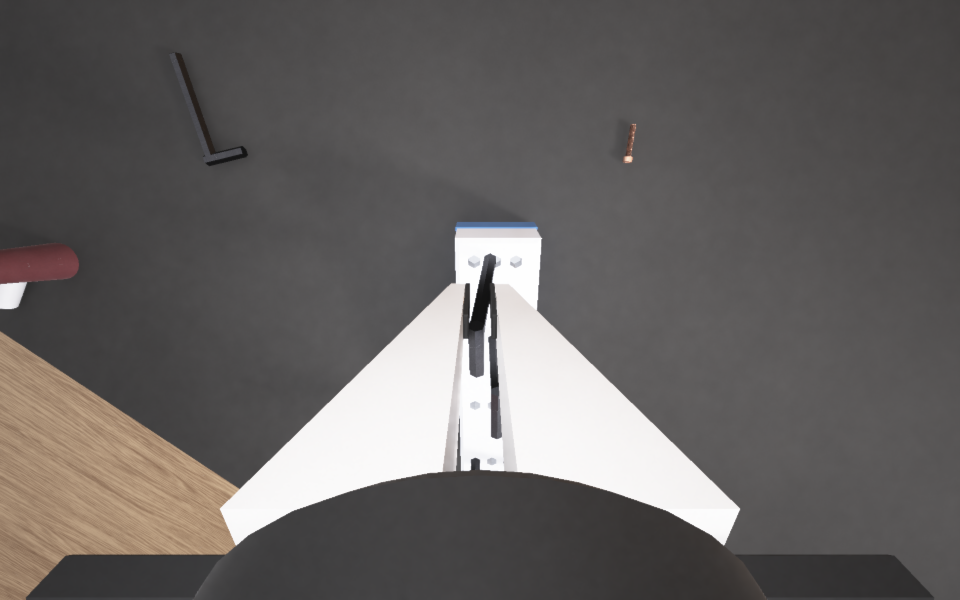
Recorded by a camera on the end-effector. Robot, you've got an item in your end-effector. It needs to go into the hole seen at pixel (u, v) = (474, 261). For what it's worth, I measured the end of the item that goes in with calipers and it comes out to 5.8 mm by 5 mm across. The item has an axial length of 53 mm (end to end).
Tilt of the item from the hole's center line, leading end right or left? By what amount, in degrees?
right, 6.7°
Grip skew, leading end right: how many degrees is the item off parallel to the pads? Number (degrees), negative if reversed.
6.5
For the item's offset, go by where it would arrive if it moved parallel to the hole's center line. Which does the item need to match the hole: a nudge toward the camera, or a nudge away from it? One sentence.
It needs a nudge away from the camera.
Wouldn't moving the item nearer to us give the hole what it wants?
No
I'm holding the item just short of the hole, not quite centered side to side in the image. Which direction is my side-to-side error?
Rightward.
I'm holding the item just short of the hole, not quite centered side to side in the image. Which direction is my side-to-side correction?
Leftward.
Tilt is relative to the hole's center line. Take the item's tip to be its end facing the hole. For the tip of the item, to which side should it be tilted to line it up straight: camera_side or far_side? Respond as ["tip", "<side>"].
["tip", "far_side"]
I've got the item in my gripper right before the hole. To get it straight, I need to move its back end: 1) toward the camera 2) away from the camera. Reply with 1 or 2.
1
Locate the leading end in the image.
(490, 258)
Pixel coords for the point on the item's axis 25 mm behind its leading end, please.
(484, 290)
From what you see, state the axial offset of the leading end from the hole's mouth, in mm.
1.7 mm
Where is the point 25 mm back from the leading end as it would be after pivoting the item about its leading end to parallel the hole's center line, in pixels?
(492, 278)
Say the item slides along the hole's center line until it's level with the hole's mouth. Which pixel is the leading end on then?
(490, 257)
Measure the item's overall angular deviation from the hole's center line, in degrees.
12.7°
